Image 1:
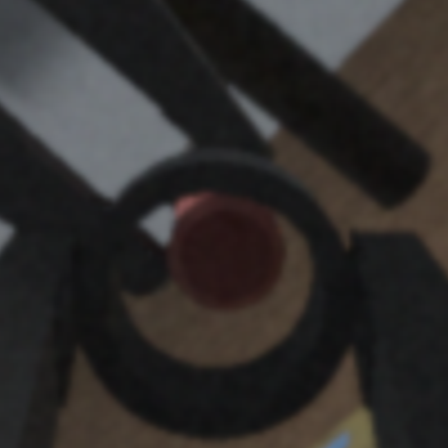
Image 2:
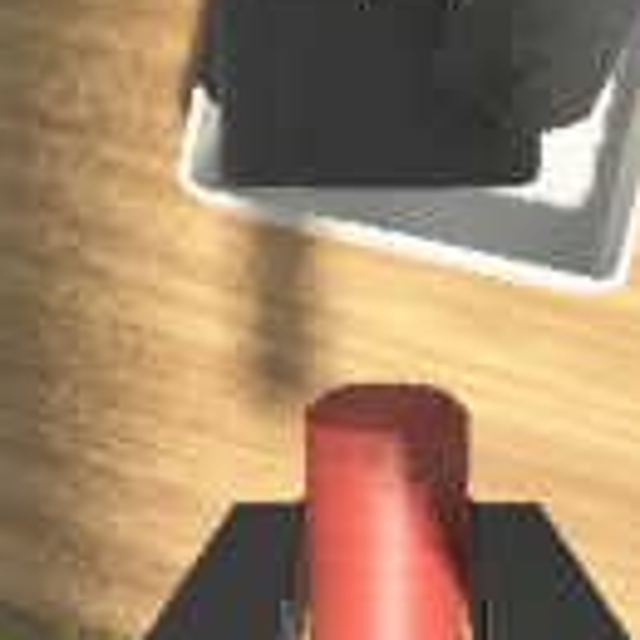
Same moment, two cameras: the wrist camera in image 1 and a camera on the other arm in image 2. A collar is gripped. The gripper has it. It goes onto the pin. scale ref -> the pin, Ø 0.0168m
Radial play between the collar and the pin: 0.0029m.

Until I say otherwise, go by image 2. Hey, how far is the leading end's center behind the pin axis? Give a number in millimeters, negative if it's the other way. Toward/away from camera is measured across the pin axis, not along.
-3

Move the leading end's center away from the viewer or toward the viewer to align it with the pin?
away

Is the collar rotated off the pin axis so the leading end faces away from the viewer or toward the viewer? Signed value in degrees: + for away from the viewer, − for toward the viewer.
0
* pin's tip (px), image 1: [226, 255]
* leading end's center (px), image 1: [215, 272]
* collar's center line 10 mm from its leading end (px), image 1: [215, 292]
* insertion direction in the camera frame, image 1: [0.00, -0.11, 0.99]
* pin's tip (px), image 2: [386, 395]
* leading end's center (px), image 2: [380, 183]
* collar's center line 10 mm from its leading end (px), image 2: [380, 71]
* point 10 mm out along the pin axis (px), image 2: [386, 295]
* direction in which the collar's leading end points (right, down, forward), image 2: [0.00, 0.97, 0.24]
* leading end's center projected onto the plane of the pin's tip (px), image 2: [380, 400]
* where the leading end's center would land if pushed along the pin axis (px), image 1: [215, 241]

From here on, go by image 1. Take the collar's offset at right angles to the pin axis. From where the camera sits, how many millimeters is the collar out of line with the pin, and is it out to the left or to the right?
2 mm, to the left

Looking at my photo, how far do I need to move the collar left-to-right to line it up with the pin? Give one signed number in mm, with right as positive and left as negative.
+2 mm
